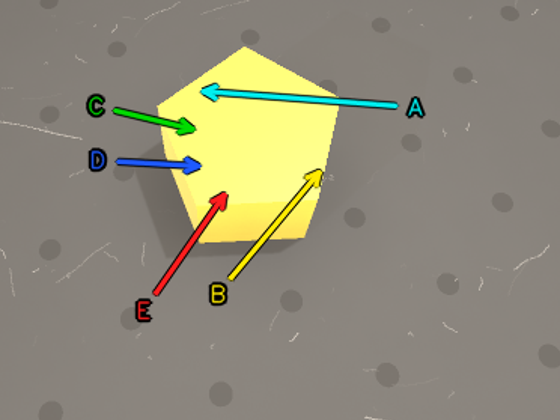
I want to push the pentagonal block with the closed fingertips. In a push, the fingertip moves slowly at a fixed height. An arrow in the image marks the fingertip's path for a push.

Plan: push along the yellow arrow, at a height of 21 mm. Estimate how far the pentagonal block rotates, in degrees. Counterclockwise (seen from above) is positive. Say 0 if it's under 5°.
36
